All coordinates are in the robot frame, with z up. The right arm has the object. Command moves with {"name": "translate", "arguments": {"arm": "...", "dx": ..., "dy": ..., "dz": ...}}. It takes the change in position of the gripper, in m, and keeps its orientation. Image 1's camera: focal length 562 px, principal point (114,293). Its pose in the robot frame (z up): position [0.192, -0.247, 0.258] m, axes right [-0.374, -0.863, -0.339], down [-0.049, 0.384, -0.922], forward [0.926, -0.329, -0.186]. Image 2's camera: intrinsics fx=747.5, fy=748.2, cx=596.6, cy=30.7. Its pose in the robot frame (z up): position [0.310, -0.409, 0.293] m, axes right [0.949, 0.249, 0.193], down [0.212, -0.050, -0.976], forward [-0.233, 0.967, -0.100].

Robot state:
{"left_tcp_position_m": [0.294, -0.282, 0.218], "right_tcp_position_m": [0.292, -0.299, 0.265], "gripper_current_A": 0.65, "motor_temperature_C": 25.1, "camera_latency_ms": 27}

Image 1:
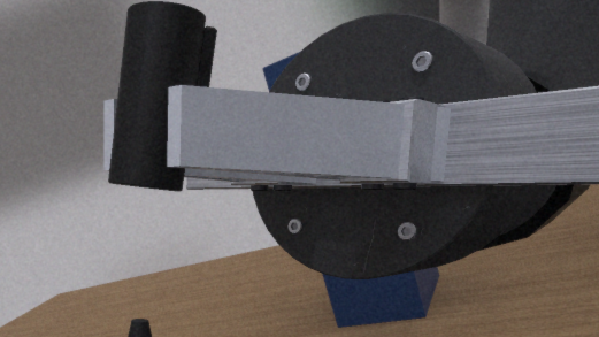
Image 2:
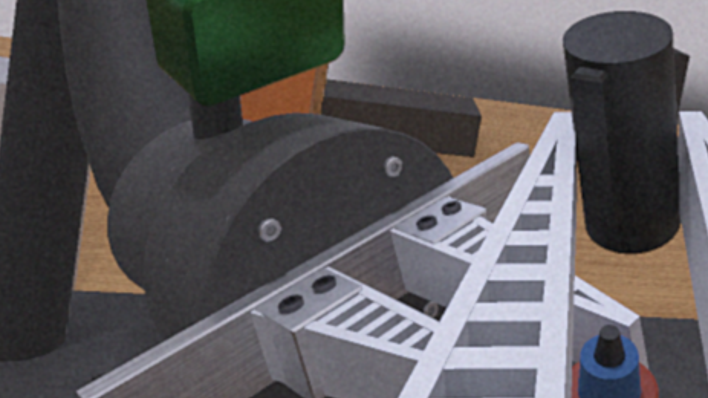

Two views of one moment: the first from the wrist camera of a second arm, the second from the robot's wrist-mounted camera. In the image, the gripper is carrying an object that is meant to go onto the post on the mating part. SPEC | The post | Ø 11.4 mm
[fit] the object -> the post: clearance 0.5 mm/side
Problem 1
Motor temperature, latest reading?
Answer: 25.1 C
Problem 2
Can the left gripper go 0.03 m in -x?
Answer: {"name": "translate", "arguments": {"arm": "left", "dx": -0.030, "dy": 0.000, "dz": 0.000}}
